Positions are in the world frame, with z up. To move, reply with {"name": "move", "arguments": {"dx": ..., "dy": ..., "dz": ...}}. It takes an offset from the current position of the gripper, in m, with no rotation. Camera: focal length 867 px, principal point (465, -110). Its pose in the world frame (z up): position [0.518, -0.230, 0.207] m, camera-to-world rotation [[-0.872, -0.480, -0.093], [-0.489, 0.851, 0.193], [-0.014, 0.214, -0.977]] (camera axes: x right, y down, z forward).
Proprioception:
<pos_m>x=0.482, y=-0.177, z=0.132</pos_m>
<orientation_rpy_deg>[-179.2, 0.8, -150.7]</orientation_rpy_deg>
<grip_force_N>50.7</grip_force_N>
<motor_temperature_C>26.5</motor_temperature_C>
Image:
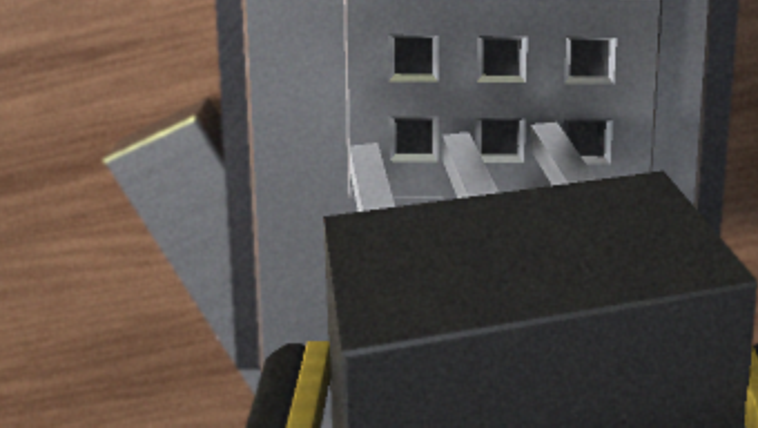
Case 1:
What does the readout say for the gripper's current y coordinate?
-0.177 m
